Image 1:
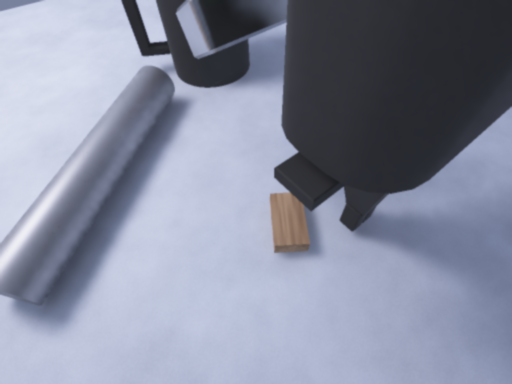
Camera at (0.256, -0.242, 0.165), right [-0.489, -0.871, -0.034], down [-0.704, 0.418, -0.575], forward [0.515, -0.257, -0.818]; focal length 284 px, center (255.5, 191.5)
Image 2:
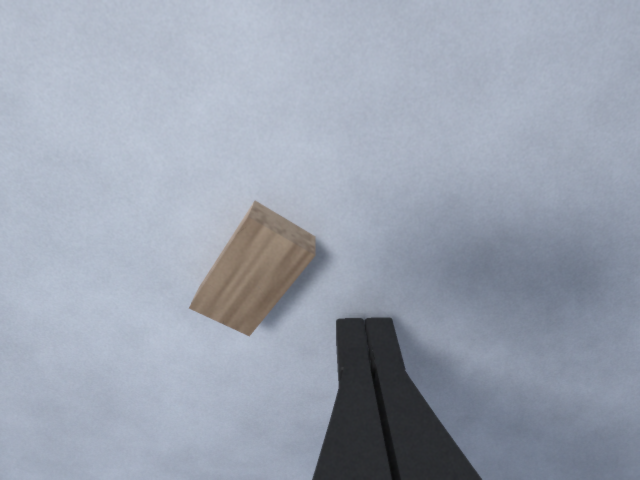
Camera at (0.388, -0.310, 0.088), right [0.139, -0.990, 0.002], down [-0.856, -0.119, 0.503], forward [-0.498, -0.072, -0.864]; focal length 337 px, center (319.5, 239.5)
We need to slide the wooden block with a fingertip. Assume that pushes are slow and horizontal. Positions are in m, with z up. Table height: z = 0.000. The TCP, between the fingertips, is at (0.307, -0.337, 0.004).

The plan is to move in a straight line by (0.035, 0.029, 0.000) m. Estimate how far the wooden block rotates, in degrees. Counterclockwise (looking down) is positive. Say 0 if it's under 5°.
43

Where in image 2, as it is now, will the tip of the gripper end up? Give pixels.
(286, 229)

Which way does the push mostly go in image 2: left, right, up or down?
up

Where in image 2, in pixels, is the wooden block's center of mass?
(252, 272)

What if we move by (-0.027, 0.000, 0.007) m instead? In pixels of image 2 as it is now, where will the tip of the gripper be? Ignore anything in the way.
(350, 397)

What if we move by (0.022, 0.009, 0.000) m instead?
(349, 274)
